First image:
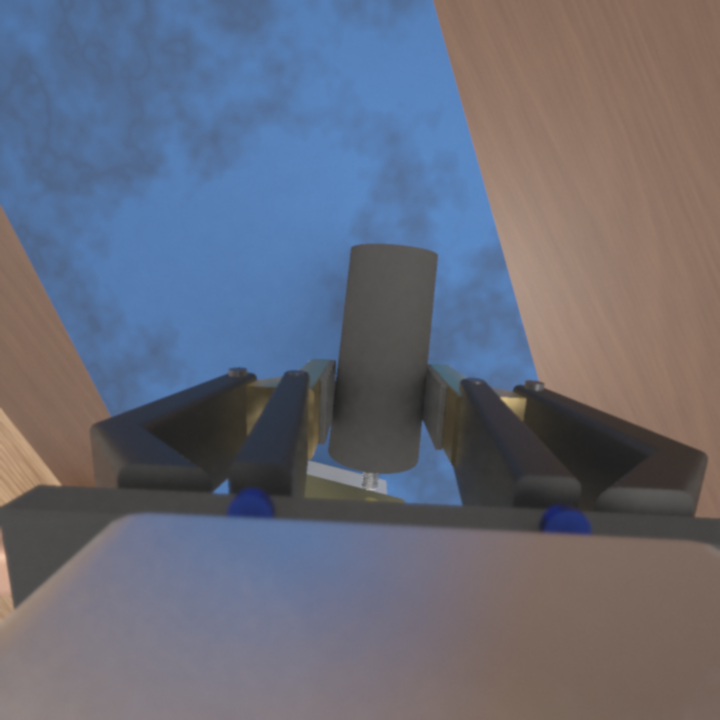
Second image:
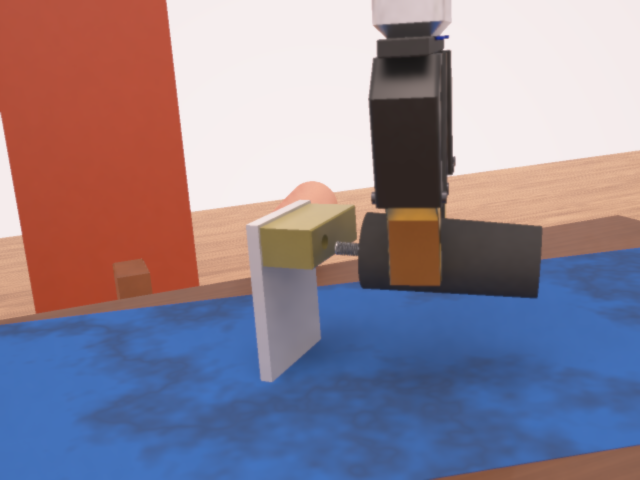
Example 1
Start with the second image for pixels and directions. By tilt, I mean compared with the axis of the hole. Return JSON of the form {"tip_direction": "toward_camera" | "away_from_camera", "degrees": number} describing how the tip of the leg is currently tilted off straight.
{"tip_direction": "toward_camera", "degrees": 10}
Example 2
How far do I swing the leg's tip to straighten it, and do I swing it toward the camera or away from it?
10°, away from the camera
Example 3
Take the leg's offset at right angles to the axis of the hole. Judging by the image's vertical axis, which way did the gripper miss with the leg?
Down
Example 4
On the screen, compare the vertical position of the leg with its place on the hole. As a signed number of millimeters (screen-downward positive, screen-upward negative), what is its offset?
+2.4 mm
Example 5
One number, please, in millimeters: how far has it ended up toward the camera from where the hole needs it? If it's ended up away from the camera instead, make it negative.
-3.2 mm
